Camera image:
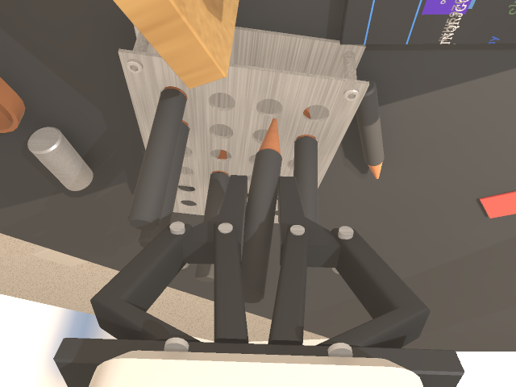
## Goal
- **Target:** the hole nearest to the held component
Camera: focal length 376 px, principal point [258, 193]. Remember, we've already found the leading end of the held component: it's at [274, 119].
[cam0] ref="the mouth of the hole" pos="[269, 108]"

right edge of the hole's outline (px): [282, 108]
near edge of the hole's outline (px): [269, 98]
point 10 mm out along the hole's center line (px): [268, 126]
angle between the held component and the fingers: 21.2°
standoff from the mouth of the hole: 1.3 mm
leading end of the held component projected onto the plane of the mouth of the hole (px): [275, 117]

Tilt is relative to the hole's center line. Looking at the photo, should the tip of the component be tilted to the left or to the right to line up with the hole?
To the left.

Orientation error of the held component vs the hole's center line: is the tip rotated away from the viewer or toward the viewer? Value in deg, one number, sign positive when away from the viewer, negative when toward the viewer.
+6.1

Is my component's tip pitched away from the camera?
Yes.

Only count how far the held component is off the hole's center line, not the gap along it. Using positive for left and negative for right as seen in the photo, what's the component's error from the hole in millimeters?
-2.8 mm

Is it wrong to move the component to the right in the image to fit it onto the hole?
Yes

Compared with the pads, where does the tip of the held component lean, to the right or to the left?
right

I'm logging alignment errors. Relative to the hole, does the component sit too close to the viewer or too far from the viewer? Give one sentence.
It sits too far from the viewer.

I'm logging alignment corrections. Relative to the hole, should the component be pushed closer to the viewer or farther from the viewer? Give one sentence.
It should be pushed closer to the viewer.
